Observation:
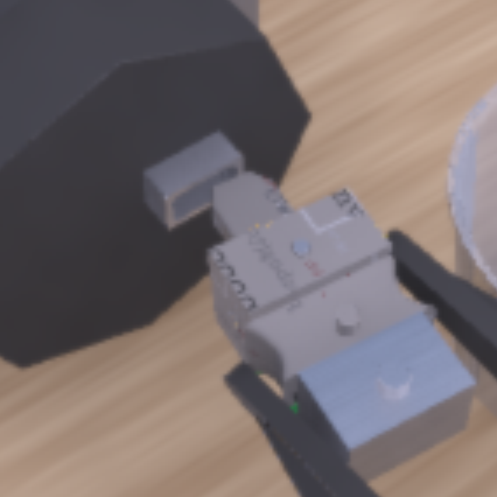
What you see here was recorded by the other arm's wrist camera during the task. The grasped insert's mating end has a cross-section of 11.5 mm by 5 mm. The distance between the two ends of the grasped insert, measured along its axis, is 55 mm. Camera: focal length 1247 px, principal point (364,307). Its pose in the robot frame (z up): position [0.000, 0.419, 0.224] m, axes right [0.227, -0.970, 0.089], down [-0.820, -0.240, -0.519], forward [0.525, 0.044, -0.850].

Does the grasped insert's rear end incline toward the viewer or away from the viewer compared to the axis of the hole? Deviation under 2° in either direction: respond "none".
toward
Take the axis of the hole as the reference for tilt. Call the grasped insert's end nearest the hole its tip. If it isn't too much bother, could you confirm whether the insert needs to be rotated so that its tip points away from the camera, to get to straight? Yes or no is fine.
No
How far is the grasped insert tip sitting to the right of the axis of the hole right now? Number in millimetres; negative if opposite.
4
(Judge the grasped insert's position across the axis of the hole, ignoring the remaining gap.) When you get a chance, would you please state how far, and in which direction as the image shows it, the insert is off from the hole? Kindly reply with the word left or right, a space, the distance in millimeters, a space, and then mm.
right 4 mm
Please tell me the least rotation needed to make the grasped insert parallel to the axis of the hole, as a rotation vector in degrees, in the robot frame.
[3, -2, 7]
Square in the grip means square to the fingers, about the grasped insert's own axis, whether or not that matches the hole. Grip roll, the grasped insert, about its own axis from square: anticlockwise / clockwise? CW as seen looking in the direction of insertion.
clockwise
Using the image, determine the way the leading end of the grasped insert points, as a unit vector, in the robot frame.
[0.71, 0.70, -0.06]
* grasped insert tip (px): (231,185)
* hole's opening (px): (205,192)
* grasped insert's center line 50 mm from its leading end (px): (391,411)
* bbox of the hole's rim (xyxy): [171, 162, 237, 222]
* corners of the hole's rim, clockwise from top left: (171,199), (237,162), (237,186), (173,222)
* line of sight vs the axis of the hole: 60.4°
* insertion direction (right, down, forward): [-0.63, -0.69, 0.36]
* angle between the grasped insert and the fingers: 13.9°
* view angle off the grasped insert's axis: 54.7°
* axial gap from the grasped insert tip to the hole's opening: 1 mm
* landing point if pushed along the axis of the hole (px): (226,179)
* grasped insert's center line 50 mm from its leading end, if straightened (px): (423,400)
